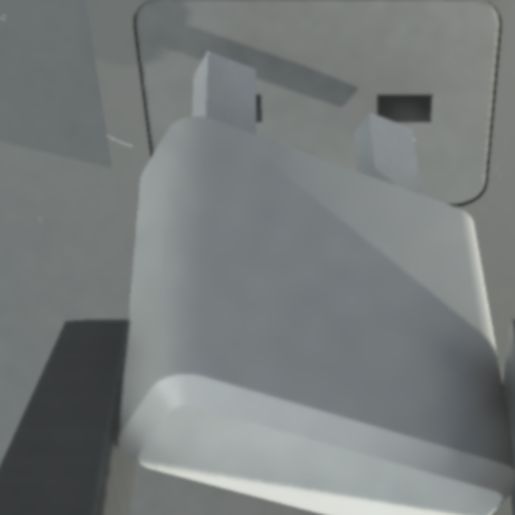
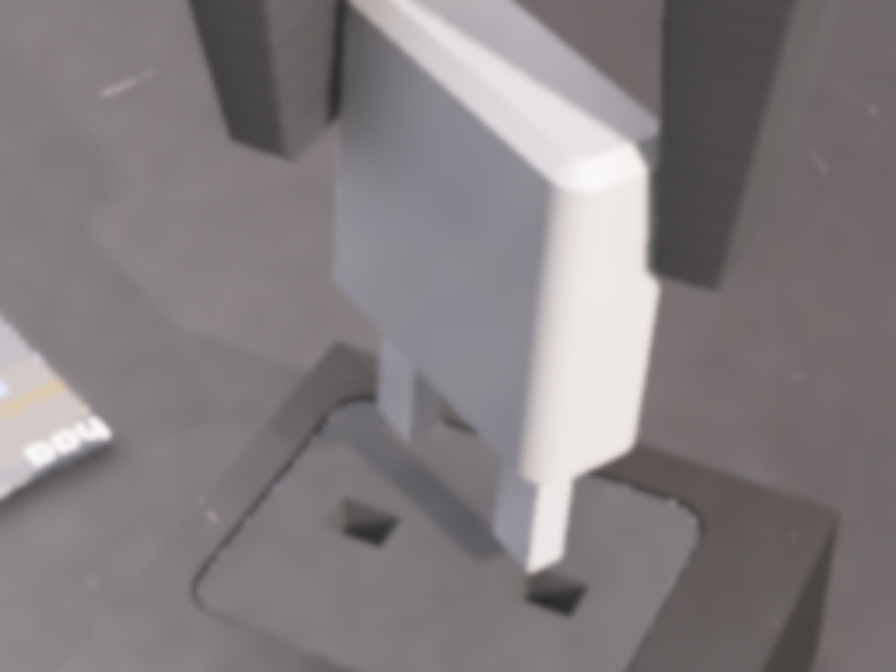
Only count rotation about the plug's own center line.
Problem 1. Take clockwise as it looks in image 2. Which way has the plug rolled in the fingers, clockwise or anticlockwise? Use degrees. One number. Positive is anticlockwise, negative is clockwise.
-29
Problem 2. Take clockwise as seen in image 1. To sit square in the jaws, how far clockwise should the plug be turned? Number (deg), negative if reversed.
-29
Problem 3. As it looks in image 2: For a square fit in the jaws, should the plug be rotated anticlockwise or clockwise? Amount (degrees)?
29° anticlockwise
